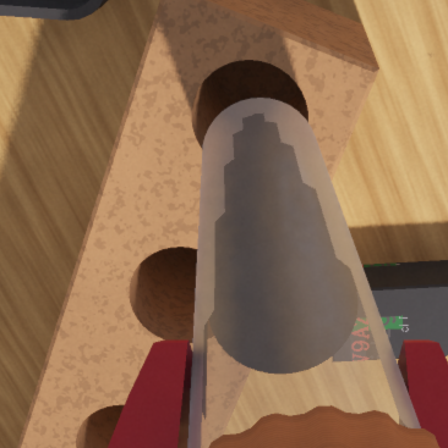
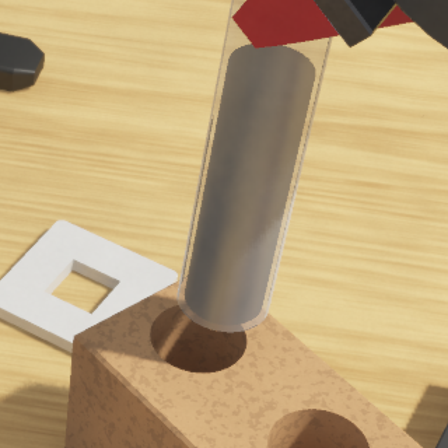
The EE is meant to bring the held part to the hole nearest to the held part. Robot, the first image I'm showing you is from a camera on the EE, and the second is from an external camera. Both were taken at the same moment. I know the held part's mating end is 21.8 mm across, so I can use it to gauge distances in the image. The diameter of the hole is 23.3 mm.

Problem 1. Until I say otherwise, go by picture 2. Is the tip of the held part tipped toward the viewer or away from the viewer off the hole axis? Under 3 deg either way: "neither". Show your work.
If it were straight, the held part would be seen about 45° from end-on
It's seen about 50° from end-on
Its back end leans 50 - 45 = 5° away from the viewer, so its tip points toward the viewer
So: Toward

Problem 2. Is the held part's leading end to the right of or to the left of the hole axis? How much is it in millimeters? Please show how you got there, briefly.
Tip at [222, 304], hole at [198, 337]
Gap along the axis ≈ 11.4 mm
Pushed straight in, it lands at [216, 337]
Its miss has a component of 18.1 px to the right
Scale that way ≈ 4.19 px/mm
Offset = 18.1 / 4.19 = 4.3 mm
So: 4.3 mm right

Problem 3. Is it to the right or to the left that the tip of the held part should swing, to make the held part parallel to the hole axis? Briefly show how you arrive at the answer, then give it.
Tip at [222, 304]
50 mm back along its center line: [258, 130]
If it were straight, that would be at [249, 140]
The difference has a component of 7.6 px to the right
At about 4.68 px/mm, that's 7.6 / 4.68 = 1.6 mm
Its back end leans asin(1.6 / 50) = 2° that way, so its tip points to the left
So: Right

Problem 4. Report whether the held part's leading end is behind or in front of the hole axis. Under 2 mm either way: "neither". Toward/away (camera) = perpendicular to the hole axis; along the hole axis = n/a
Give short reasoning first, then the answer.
Picture 2: tip at [222, 304], hole at [198, 337]
Picture 1: tip at [260, 153], hole at [250, 118]
Let g be the gap along the axis, d the offset away from picture 2's camera, and s the offset to the right in picture 2
s ≈ 4.3 mm
In picture 2 it looks 8.5 mm out along the axis: 0.7 g + 0.72 d - 0.01 s = 8.5
In picture 1 it looks 3.2 mm across the axis (right is positive): 0.83 d + 0.56 s = 3.2
Solving: g = 11.2 mm, d = 1.0 mm
So: neither
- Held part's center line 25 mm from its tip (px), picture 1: [266, 197]
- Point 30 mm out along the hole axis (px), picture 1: [240, 164]
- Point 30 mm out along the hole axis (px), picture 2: [212, 246]
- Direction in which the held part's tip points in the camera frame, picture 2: [-0.07, 0.71, 0.70]
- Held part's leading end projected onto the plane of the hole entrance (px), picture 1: [262, 136]

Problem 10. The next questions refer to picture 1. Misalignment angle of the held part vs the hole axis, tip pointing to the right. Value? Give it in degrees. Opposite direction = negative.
-5

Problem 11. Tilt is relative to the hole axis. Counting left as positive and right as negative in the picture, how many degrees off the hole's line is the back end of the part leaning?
-5°
